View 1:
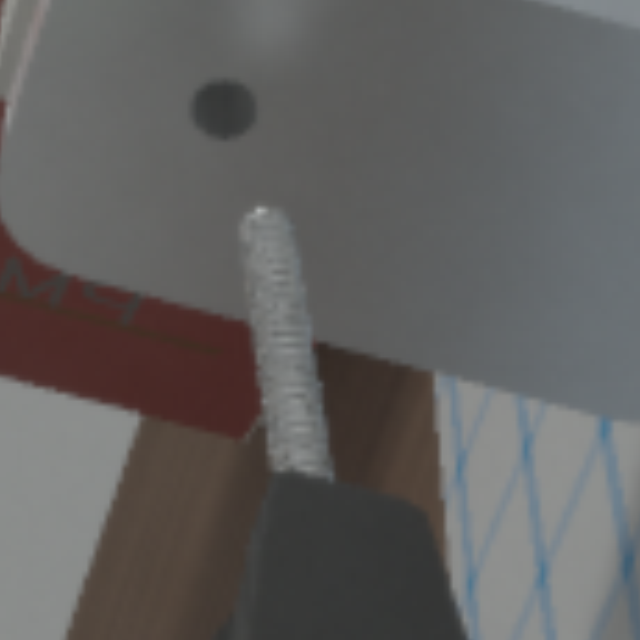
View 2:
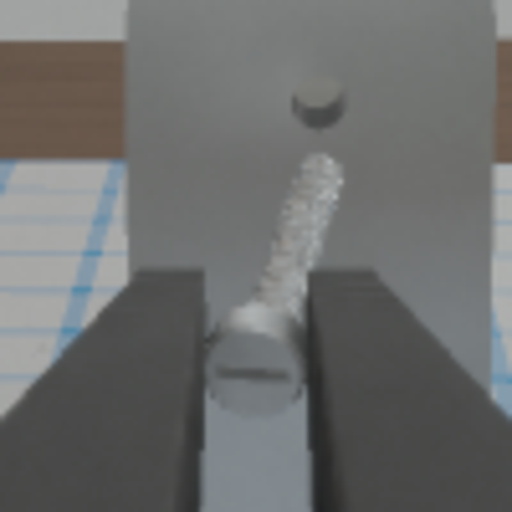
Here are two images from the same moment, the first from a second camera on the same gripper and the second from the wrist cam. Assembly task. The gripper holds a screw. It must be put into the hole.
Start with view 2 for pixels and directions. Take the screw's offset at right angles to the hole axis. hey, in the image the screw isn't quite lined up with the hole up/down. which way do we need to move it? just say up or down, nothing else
up

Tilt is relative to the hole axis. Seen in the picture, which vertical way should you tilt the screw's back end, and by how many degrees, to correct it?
Up, 10°

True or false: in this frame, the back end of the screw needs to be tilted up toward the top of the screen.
True

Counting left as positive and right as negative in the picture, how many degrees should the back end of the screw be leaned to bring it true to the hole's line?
-9°
